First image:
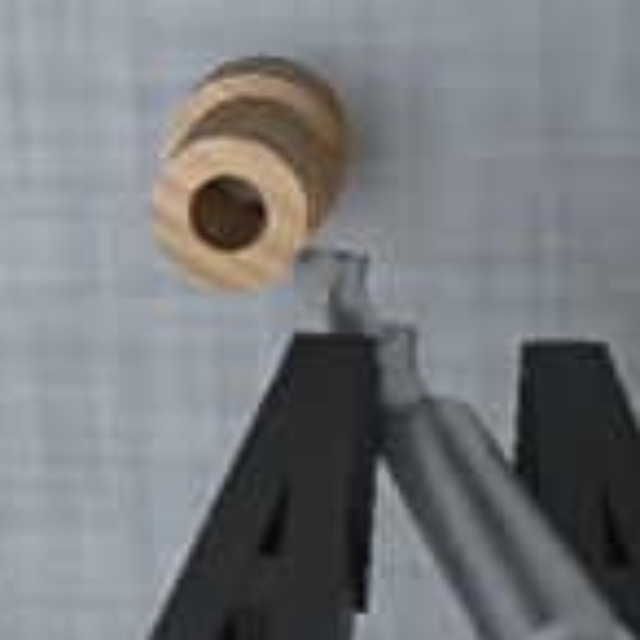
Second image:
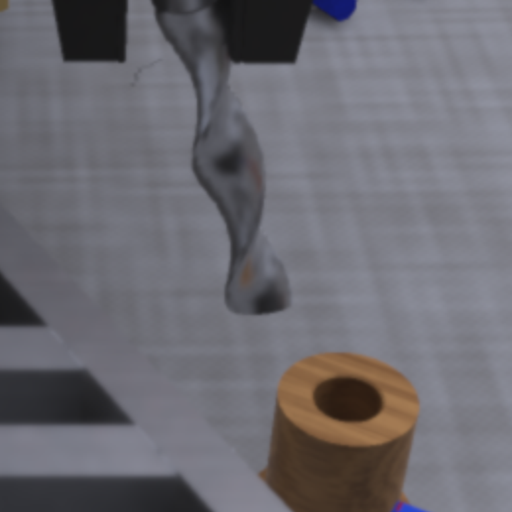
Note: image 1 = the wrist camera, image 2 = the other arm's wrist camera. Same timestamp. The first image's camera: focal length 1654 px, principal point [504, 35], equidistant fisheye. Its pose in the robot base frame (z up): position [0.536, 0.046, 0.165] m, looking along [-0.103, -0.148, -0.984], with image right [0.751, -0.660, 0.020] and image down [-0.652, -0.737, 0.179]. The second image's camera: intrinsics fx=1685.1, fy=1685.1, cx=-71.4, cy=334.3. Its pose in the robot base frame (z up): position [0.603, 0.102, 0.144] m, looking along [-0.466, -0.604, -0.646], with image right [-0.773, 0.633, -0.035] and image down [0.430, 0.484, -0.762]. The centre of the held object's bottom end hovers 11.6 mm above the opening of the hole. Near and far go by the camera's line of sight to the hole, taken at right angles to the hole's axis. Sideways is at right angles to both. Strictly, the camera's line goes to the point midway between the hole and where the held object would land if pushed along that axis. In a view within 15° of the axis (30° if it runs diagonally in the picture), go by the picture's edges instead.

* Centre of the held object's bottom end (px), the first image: [328, 264]

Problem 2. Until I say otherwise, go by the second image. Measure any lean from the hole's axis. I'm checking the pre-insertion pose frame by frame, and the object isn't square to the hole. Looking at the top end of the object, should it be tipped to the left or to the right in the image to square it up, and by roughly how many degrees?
To the right, about 15°

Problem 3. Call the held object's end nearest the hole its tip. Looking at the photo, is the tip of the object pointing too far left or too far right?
It's pointing too far right.
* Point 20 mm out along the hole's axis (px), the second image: [374, 240]
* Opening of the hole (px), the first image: [227, 214]
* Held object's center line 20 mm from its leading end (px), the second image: [222, 139]
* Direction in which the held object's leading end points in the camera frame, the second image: [0.29, 0.74, 0.61]

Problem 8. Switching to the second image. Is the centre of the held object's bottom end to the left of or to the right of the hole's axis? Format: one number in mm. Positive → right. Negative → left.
-9.8

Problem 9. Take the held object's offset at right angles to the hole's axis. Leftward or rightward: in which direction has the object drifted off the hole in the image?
Leftward
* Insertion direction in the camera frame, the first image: [-0.02, -0.18, 0.98]
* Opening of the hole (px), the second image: [347, 397]
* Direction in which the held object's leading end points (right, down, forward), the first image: [-0.28, -0.18, 0.94]
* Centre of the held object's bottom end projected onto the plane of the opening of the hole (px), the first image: [339, 223]
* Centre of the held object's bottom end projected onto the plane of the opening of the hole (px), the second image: [249, 392]
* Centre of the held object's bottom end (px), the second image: [260, 305]
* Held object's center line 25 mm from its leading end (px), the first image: [395, 379]
